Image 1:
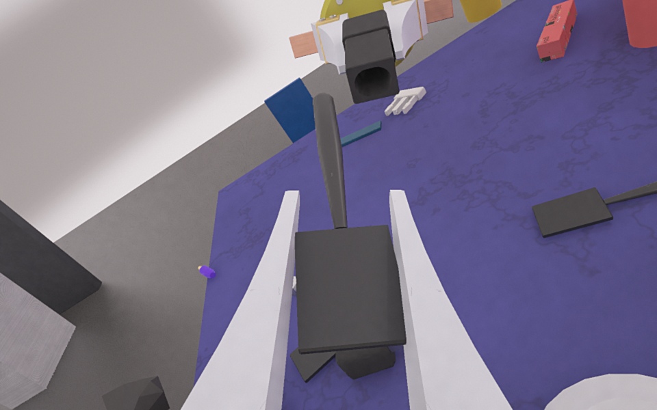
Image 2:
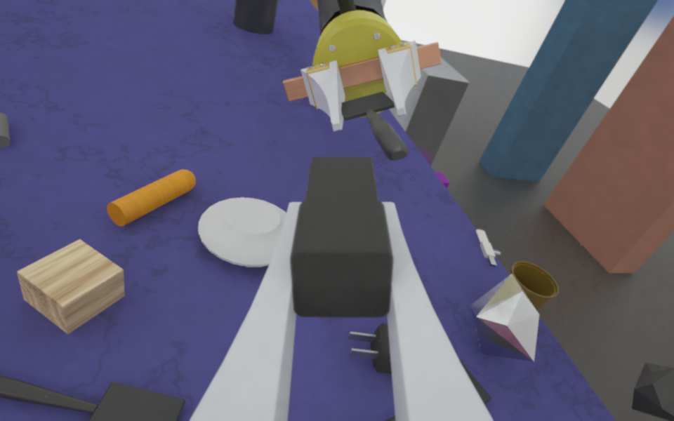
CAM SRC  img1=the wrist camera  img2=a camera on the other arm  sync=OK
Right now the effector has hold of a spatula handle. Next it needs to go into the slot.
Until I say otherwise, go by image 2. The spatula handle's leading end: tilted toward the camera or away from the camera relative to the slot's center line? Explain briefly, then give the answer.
Leading end at (399, 155)
50 mm back along its center line: (378, 125)
If it were straight, that would be at (387, 116)
The difference has a component of 7.1 px away from the camera
At about 1.91 px/mm, that's 7.1 / 1.91 = 3.7 mm
Its tail end leans asin(3.7 / 50) = 4° that way, so its leading end points toward the camera
Answer: toward

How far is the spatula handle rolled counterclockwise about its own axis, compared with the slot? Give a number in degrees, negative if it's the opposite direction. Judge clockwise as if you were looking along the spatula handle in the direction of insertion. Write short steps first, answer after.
Across its leading end, its midline runs from (392, 157) to (406, 153)
Matched to the slot, that would run from (392, 155) to (406, 155)
So it's rolled about 14° clockwise
Answer: -14

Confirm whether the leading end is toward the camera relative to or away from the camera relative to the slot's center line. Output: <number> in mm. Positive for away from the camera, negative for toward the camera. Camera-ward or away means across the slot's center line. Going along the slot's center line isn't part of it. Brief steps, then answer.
Image 2: leading end at (399, 155), slot at (341, 179)
Image 1: leading end at (322, 96), slot at (372, 81)
Let g be the gap along the axis, d the offset away from image 2's camera, and s the offset to the right in image 2
s ≈ 23.5 mm
In image 2 it looks 9.8 mm out along the axis: 0.44 g - 0.89 d + 0.15 s = 9.8
In image 1 it looks 2.8 mm out along the axis: 0.44 g + 0.9 d - 0.07 s = 2.8
Solving: g = 12.2 mm, d = -1.0 mm
Answer: -1.0

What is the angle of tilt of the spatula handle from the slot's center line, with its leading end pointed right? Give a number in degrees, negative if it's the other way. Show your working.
Leading end at (399, 155)
50 mm back along its center line: (378, 125)
If it were straight, that would be at (387, 116)
The difference has a component of 10.2 px left
At about 2.0 px/mm, that's 10.2 / 2.0 = 5.1 mm
Its tail end leans asin(5.1 / 50) = 6° that way, so its leading end points right
Answer: 6
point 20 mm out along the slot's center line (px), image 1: (375, 102)
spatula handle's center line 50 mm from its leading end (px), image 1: (332, 167)
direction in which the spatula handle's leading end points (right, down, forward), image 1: [-0.08, -0.72, 0.69]
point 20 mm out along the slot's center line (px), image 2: (341, 158)
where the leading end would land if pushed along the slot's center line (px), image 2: (402, 168)
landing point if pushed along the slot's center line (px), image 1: (323, 83)

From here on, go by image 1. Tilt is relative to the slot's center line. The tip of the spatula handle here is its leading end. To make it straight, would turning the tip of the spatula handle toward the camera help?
No

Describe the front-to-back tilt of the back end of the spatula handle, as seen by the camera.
Leaning away from the camera
